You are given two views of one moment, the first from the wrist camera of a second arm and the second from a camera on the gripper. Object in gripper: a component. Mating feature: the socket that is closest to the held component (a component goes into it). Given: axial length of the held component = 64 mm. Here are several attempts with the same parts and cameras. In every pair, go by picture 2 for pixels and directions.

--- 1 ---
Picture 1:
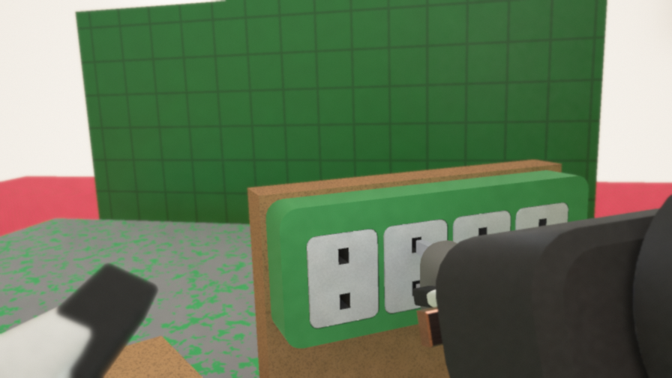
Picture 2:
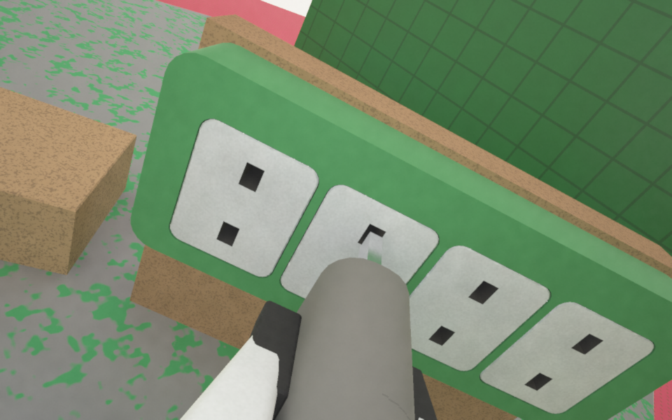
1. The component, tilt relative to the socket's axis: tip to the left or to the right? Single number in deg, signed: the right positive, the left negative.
0

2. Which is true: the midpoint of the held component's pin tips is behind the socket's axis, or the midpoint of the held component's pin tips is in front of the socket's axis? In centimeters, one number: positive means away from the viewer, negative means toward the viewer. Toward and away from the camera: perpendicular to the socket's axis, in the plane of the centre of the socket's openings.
0.00

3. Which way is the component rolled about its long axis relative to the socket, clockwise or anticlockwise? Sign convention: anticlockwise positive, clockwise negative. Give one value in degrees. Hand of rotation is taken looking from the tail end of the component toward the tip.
0
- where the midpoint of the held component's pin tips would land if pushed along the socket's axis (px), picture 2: (354, 263)
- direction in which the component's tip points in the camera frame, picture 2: [0.13, -0.48, 0.87]
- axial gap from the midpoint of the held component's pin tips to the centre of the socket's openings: 0.24 cm

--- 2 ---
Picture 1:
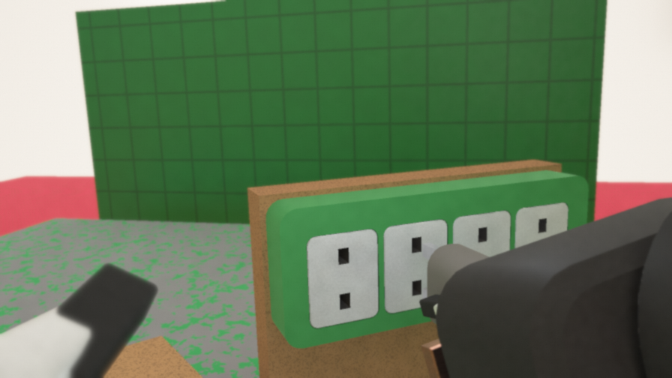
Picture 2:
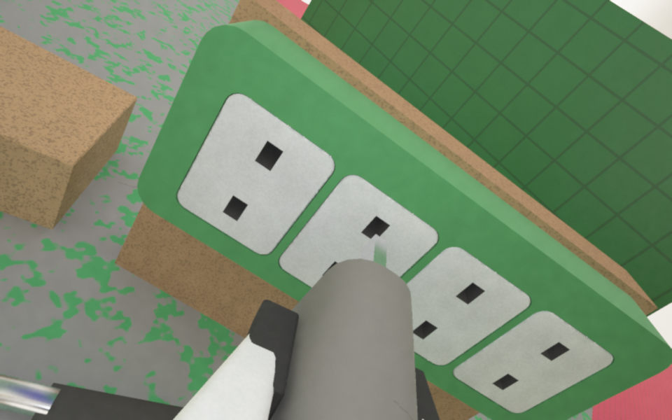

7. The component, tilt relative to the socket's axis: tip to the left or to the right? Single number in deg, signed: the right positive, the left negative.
0

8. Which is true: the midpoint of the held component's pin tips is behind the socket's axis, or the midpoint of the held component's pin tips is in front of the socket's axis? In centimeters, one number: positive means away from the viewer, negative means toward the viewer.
0.01

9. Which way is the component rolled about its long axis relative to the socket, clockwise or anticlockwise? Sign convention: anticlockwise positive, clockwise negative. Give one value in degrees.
0
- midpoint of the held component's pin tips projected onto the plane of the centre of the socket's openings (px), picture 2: (354, 251)
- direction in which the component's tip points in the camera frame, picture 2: [0.13, -0.48, 0.87]
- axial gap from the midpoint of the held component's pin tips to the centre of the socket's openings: 0.81 cm

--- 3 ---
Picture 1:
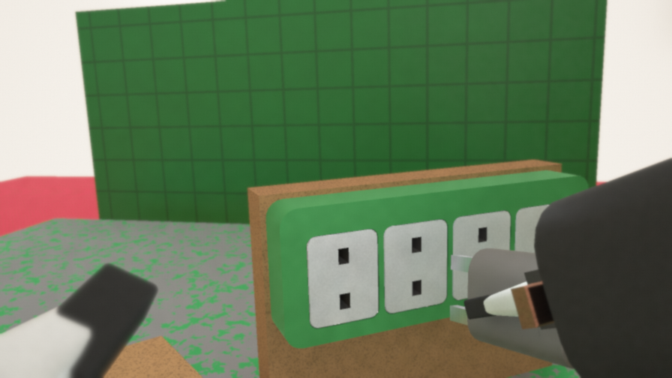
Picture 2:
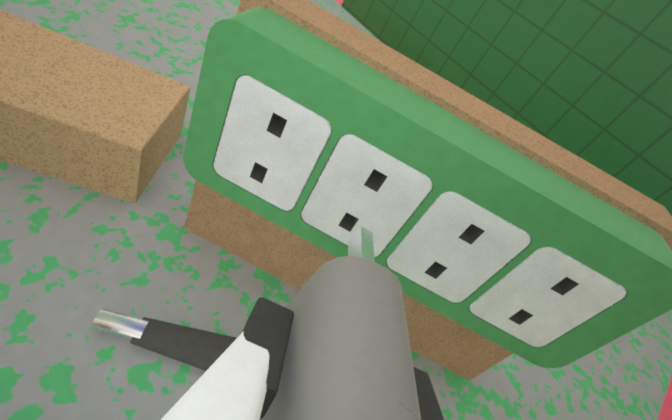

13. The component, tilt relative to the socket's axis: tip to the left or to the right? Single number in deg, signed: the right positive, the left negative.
-12

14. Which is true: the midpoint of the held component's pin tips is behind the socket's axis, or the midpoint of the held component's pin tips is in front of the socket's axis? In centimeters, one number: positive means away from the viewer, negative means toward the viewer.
0.00

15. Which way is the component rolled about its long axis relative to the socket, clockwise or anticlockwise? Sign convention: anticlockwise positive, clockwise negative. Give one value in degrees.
-8
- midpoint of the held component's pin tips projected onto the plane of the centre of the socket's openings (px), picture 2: (361, 202)
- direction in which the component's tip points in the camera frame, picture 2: [0.04, -0.54, 0.84]
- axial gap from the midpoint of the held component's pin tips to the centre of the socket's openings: 3.12 cm

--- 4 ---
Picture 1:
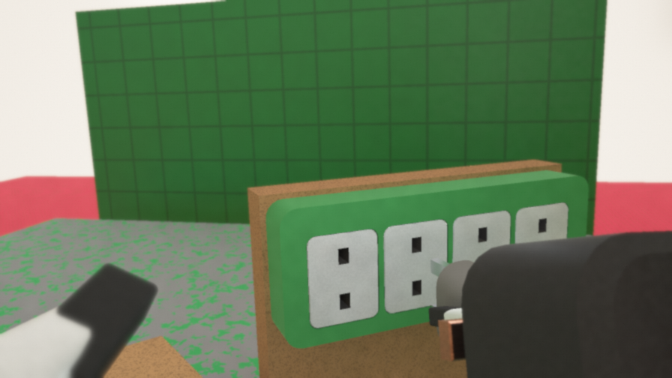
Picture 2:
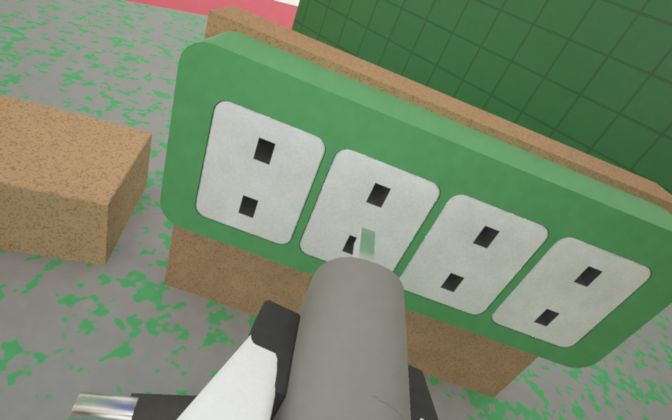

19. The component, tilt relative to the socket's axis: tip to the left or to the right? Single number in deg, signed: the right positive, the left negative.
0

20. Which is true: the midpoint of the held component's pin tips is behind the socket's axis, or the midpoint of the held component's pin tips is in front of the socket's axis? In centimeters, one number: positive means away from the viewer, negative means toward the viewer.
0.36

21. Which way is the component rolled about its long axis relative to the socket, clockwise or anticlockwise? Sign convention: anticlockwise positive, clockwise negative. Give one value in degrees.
2
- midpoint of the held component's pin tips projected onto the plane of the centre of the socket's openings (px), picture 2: (355, 229)
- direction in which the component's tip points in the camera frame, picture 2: [0.11, -0.52, 0.85]
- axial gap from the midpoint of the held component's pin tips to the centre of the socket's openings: 1.86 cm

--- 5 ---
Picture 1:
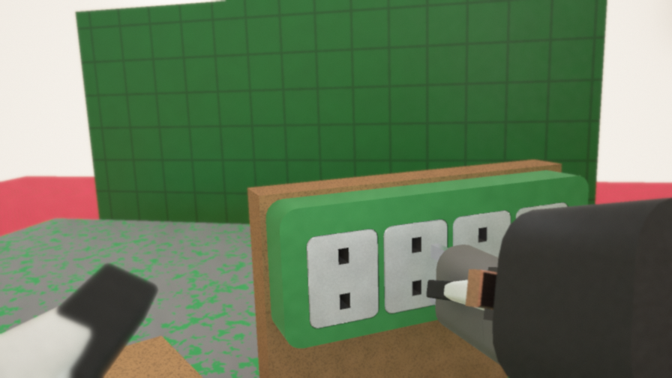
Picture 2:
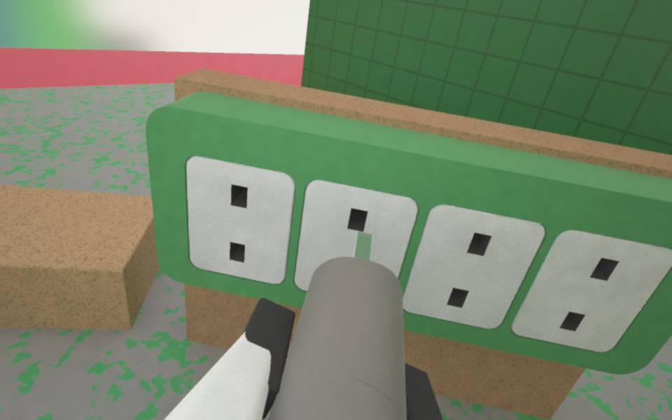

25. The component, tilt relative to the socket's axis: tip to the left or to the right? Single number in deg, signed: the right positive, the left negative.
0

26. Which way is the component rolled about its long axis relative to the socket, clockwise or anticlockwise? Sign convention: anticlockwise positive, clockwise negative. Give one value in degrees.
-1
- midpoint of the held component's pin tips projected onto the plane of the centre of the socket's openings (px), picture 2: (358, 249)
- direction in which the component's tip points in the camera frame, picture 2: [0.13, -0.46, 0.88]
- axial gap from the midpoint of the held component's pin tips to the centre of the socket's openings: 1.16 cm
